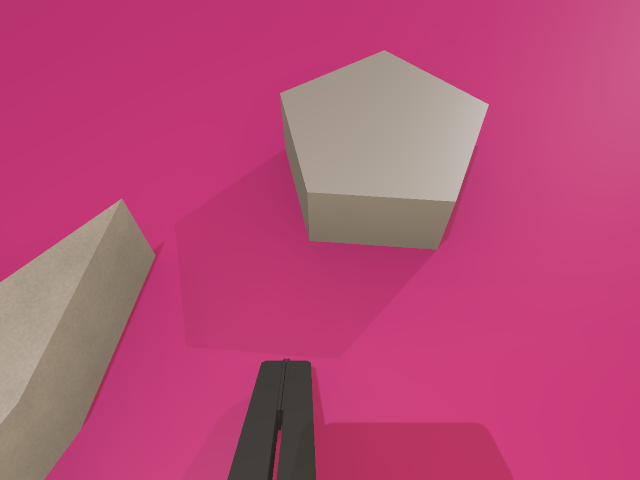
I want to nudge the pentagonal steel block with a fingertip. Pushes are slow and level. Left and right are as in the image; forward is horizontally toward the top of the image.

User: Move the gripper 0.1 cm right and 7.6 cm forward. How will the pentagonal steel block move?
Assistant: It slides, and turns clockwise by about 35° (seen from above).

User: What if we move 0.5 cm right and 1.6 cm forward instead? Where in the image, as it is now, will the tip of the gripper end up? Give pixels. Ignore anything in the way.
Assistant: (306, 313)

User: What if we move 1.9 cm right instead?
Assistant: (359, 368)

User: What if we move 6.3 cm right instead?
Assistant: (521, 367)
